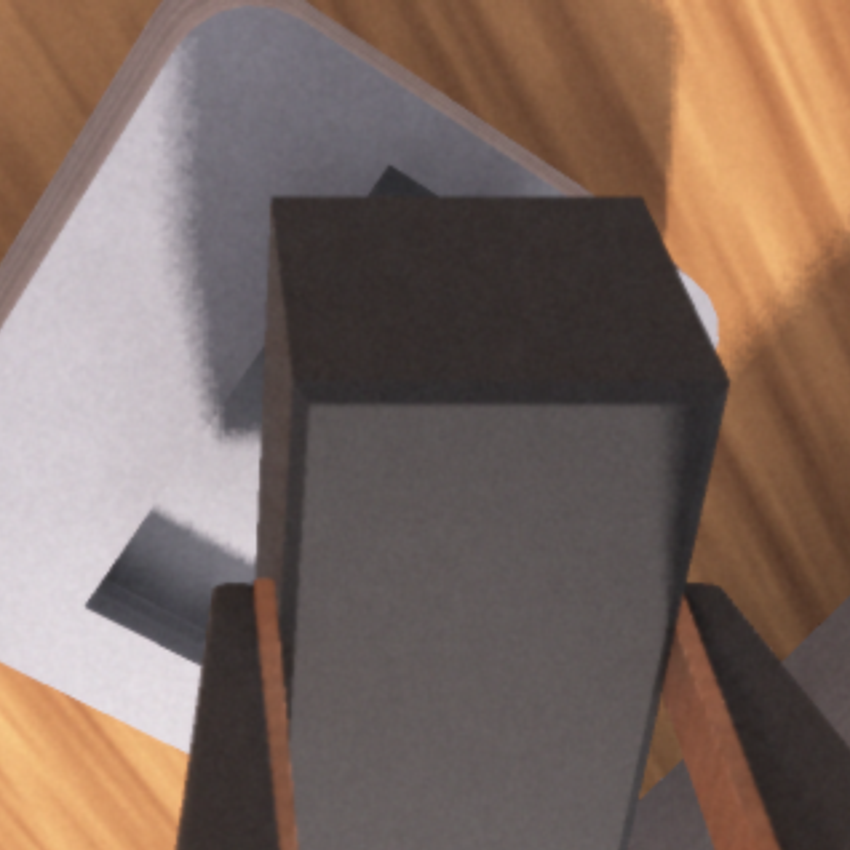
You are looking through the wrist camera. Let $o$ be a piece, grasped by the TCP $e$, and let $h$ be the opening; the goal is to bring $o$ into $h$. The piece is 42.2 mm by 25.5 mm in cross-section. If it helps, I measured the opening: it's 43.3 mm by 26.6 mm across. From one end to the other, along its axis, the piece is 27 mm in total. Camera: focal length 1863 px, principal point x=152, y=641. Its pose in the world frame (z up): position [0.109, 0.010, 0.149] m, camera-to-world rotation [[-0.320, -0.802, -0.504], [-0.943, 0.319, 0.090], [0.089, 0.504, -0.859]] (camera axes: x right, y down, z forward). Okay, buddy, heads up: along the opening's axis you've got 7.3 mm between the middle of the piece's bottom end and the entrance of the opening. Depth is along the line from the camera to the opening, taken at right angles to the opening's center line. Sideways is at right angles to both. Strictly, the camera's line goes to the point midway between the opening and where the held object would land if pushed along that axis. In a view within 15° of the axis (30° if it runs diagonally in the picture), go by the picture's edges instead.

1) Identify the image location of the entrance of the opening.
x=363, y=475
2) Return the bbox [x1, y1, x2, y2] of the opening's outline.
[83, 164, 657, 737]
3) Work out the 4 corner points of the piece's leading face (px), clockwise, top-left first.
x=283, y=203, x=622, y=203, x=546, y=655, x=262, y=655
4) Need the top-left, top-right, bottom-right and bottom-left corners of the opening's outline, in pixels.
x=389, y=164, x=657, y=337, x=341, y=737, x=83, y=606
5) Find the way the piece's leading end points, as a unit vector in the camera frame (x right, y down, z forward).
[0.00, -0.62, 0.79]
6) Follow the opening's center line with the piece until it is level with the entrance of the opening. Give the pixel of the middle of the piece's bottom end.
x=407, y=411
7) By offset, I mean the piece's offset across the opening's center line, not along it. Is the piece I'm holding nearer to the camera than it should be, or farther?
It's nearer than it should be.
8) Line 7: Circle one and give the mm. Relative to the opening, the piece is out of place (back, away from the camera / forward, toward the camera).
Forward, toward the camera, 3.5 mm
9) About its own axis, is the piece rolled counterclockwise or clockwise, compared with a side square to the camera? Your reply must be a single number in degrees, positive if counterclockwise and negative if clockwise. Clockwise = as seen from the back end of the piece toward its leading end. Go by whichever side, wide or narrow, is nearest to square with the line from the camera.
-15
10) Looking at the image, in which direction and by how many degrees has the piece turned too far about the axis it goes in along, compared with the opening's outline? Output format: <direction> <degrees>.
counterclockwise 33
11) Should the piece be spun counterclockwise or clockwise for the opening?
Clockwise
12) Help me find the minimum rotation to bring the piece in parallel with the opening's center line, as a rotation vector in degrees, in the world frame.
[7, 6, 0]
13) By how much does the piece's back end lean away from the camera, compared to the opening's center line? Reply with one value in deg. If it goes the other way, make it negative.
5
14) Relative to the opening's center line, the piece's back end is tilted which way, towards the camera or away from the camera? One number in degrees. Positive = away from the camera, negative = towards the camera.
5
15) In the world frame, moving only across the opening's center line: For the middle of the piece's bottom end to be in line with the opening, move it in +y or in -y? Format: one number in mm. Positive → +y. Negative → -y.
4.8
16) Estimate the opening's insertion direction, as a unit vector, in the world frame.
[0.00, 0.00, -1.00]
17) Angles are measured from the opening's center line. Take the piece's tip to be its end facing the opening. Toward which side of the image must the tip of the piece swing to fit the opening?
Left
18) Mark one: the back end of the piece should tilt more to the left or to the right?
right
